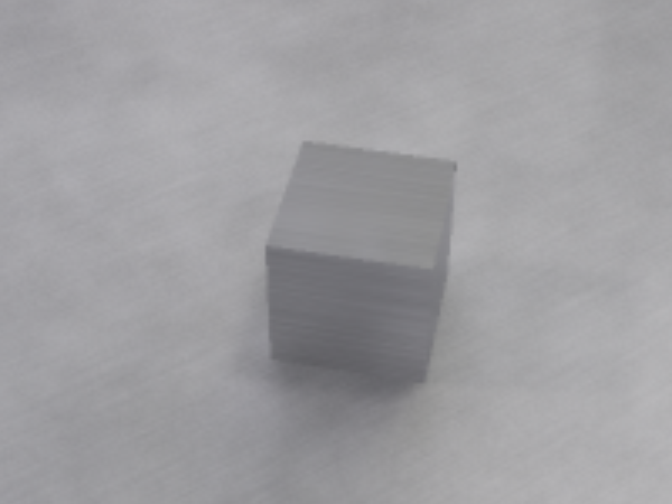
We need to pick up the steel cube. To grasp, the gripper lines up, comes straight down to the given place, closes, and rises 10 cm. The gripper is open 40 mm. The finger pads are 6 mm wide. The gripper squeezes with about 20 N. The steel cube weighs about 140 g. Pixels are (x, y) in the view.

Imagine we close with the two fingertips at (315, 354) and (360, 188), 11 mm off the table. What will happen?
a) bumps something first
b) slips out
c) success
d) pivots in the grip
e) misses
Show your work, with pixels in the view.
Way in: clear.
The fingers overlap it by 15 mm from their tips.
Width at the pads: 25 mm
Once gripped, the pads press on it head-on.
Weight: about 140 g
Center of mass: (363, 260), 4 mm horizontally from the middle of where it's gripped
The pads can hold that.
Answer: c
